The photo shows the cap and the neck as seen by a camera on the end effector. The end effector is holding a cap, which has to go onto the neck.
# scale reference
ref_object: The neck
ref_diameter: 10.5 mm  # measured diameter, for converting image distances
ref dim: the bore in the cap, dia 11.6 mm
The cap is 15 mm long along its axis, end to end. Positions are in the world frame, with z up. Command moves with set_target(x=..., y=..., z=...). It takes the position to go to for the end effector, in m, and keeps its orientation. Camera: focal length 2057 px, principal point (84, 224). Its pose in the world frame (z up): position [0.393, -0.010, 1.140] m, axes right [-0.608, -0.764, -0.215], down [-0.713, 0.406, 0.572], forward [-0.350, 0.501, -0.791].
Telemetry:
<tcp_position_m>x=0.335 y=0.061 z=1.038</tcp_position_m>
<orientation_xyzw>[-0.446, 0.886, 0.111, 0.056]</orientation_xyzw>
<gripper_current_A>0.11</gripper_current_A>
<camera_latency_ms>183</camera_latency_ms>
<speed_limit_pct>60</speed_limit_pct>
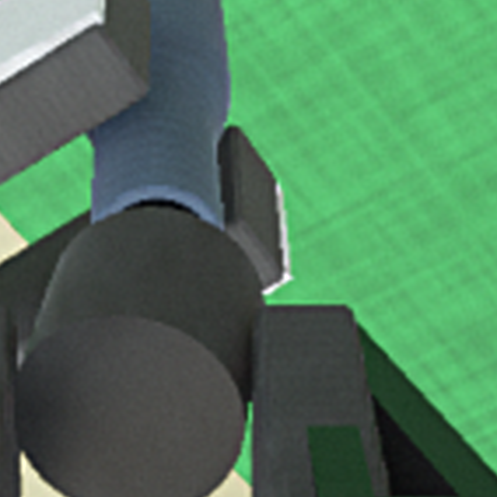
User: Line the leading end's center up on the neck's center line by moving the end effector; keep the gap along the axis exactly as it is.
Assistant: set_target(x=0.331, y=0.063, z=1.039)
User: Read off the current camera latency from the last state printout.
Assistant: 183 ms
